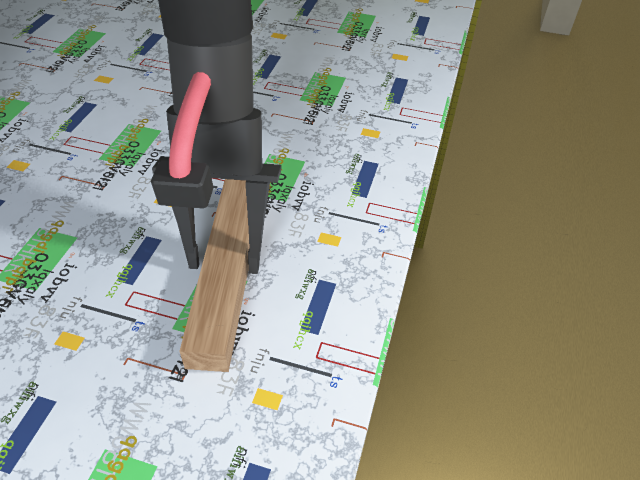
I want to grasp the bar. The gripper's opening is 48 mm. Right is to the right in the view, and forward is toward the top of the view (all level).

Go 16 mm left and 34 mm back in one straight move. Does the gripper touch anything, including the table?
Yes
